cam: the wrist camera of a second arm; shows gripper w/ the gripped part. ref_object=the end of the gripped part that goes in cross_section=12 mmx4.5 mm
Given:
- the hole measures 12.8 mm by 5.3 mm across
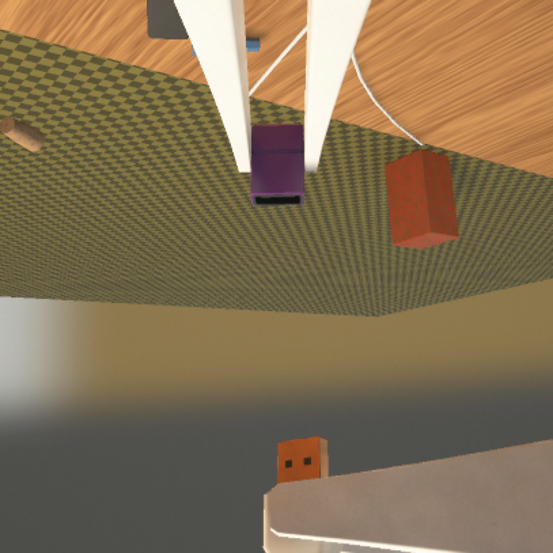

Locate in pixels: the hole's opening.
(277, 200)

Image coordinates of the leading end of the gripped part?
(302, 441)

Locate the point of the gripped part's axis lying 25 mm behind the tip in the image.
(303, 550)

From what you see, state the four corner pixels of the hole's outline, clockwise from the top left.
(254, 196), (300, 195), (300, 203), (256, 204)

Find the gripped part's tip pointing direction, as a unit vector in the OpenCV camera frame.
[0.00, -0.85, 0.52]

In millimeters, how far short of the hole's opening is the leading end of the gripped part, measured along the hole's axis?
66 mm

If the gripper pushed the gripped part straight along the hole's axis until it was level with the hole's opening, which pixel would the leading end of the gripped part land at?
(299, 201)

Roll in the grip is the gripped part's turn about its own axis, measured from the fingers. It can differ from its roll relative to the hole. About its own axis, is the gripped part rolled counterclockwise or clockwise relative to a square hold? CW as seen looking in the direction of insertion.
Counterclockwise

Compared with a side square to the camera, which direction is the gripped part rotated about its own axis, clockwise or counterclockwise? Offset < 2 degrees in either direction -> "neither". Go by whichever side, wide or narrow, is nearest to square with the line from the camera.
Counterclockwise

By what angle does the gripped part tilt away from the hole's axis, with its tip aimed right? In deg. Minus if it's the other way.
0

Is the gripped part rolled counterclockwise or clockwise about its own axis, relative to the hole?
Counterclockwise

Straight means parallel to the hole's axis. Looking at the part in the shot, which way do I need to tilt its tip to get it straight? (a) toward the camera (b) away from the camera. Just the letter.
a

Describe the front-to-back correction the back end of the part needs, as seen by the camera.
Leaning away from the camera

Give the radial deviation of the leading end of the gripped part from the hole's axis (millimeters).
6 mm
